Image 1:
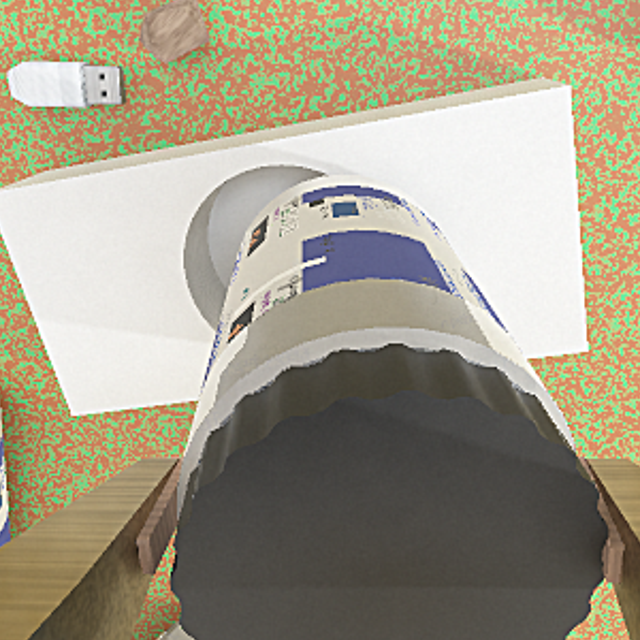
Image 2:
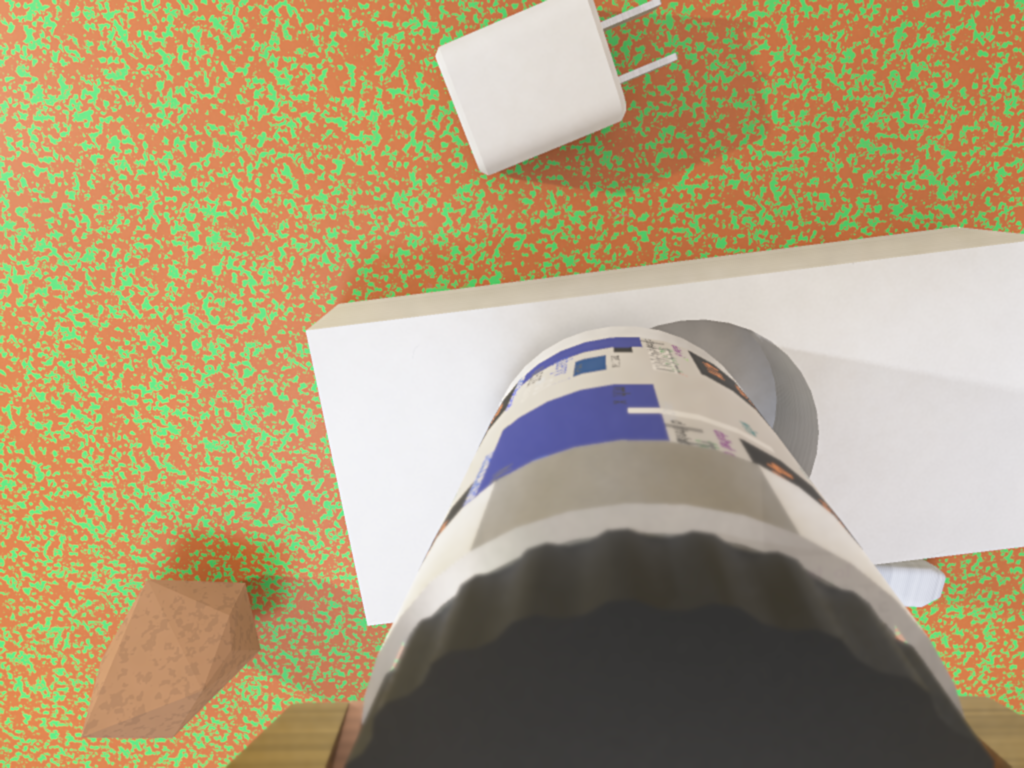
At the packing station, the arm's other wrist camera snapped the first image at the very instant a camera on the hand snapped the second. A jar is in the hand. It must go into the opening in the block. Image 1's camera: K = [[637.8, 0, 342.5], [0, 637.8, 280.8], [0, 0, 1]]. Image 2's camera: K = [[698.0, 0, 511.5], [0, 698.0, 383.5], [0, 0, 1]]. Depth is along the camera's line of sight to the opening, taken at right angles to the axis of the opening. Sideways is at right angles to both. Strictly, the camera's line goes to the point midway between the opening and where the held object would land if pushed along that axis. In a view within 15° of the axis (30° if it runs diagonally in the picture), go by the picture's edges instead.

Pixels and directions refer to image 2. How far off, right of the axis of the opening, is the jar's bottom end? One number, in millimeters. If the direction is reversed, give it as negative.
-14.7
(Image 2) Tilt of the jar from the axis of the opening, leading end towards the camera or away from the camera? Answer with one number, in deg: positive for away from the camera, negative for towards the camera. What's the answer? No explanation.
6
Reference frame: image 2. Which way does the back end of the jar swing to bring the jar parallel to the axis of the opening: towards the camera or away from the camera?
Away
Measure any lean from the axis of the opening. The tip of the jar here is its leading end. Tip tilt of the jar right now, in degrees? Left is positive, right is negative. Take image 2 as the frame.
-6°
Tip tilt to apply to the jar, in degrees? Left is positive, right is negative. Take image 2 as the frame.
+6°
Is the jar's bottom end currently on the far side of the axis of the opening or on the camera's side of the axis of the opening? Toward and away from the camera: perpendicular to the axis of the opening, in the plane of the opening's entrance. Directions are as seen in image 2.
Camera's side
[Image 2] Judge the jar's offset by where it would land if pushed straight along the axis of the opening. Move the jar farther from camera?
Yes
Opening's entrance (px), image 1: (286, 270)
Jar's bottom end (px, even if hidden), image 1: (342, 277)
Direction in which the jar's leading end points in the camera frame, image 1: [-0.06, -0.38, 0.92]
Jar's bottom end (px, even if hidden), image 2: (621, 454)
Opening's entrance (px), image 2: (688, 448)
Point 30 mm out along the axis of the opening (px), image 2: (726, 502)
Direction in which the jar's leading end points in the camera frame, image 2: [0.12, -0.25, 0.96]
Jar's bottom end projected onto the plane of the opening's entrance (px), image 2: (617, 445)
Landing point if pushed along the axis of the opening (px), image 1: (344, 270)
